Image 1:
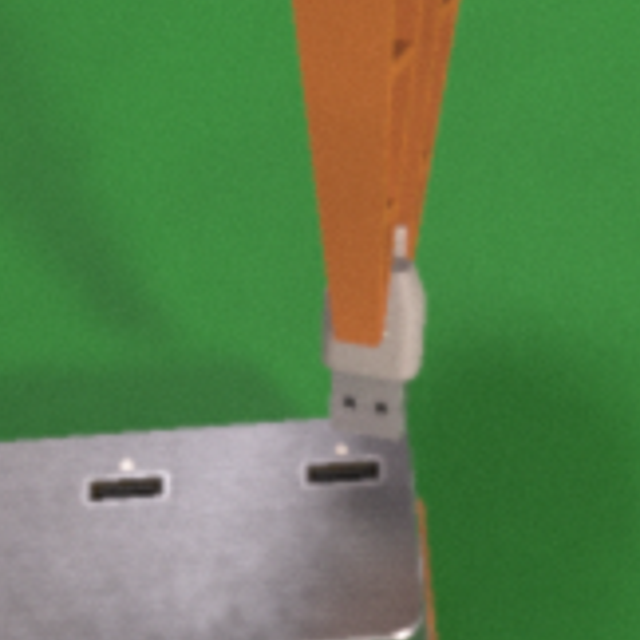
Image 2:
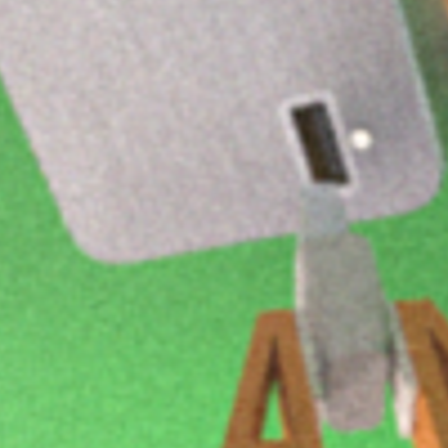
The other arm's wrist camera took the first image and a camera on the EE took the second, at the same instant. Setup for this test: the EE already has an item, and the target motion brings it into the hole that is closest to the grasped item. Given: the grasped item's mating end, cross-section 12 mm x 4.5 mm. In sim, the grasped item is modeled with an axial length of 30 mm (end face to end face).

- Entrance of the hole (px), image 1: (342,472)
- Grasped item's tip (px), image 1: (368,429)
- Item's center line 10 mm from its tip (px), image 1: (370,375)
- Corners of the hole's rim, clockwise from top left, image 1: (305,465), (378,459), (379,479), (306,485)
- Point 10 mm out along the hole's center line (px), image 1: (337,430)
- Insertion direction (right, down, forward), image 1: [-0.02, 0.66, 0.75]
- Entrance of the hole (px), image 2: (320,146)
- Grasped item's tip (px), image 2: (317,225)
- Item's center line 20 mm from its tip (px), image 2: (342,330)
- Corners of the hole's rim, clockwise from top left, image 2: (286,107), (324,99), (352,185), (315,192)
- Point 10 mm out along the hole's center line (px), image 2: (307,190)
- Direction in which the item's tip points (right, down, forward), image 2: [-0.04, -0.69, 0.73]
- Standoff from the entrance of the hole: 9.9 mm
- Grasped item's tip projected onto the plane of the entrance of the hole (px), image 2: (329,181)
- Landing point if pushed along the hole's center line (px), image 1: (371,471)

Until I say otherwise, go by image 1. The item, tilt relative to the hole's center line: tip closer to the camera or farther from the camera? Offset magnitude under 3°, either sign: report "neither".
Closer

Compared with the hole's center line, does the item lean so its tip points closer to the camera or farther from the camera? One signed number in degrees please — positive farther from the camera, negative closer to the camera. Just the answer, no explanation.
-15

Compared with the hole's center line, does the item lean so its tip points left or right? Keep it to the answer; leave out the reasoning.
Left

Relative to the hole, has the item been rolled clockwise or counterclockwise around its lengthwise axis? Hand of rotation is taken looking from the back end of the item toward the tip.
Clockwise

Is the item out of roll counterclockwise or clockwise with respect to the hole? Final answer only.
Clockwise

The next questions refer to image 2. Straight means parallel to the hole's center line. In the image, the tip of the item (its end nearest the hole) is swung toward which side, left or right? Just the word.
left
